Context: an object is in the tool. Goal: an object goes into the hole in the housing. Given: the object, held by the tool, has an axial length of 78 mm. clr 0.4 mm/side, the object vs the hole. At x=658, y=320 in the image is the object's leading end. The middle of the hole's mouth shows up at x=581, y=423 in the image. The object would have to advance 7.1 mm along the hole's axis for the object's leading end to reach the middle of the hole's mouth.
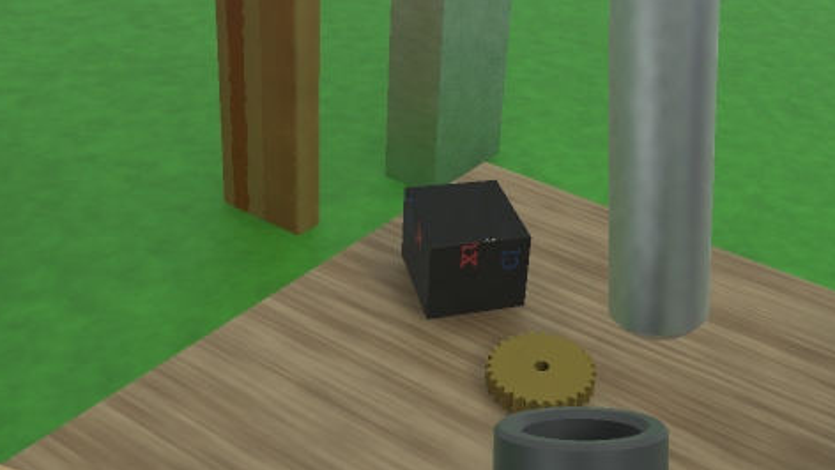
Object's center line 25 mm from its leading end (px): x=663, y=43
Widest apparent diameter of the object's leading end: 76 px
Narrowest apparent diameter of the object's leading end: 37 px
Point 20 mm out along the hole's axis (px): x=584, y=169
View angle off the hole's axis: 78°
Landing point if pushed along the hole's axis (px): x=657, y=403
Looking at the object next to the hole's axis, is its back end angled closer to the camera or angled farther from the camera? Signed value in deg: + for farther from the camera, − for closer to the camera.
-22
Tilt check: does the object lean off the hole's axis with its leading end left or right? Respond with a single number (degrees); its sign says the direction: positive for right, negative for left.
0
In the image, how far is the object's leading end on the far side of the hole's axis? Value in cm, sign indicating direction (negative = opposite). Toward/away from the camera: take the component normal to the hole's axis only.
0.9
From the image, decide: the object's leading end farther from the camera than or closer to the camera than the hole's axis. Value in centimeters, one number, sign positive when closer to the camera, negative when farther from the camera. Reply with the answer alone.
-0.9
